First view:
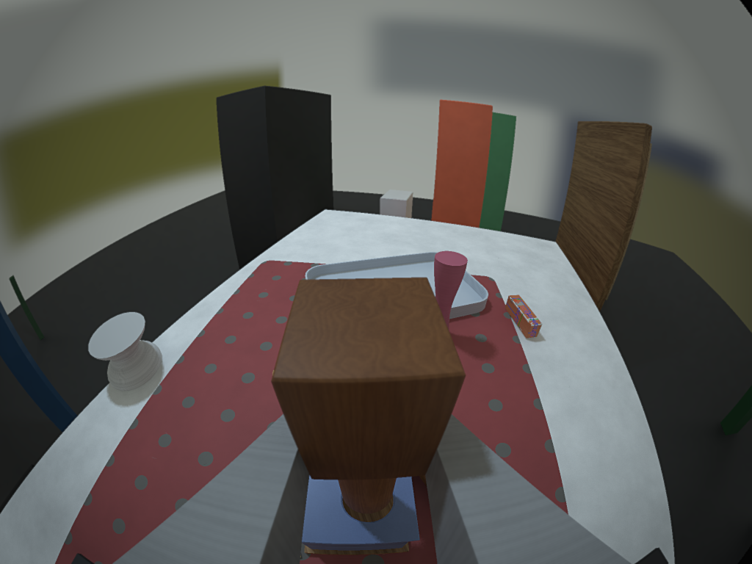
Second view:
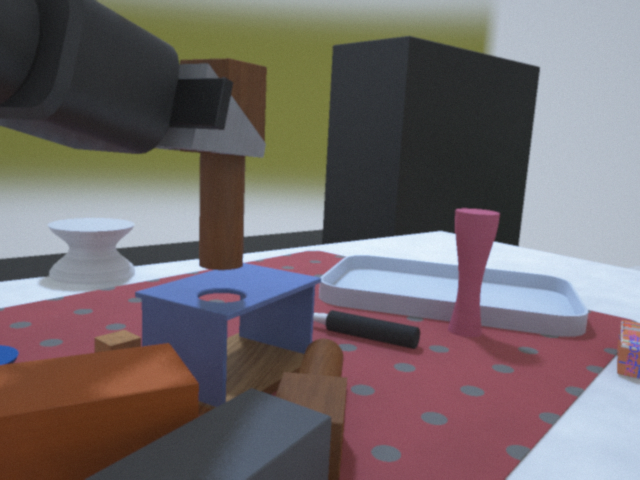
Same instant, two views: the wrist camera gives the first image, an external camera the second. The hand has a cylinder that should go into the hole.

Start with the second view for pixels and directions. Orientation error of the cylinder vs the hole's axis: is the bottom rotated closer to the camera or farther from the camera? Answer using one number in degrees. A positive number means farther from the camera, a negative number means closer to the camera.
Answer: -0.2

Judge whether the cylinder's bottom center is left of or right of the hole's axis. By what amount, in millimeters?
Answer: 1.0 mm left
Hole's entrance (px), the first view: (368, 498)
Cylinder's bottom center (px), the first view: (367, 491)
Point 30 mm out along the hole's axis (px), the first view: (368, 482)
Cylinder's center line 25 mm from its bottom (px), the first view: (367, 474)
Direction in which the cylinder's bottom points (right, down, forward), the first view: [0.00, 0.86, 0.51]
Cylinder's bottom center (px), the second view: (221, 265)
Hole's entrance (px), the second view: (222, 294)
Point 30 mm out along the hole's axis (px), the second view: (223, 245)
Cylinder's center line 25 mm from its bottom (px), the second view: (221, 222)
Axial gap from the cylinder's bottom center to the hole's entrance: 18.1 mm
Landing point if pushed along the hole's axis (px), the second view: (220, 294)
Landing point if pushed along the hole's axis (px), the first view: (367, 500)
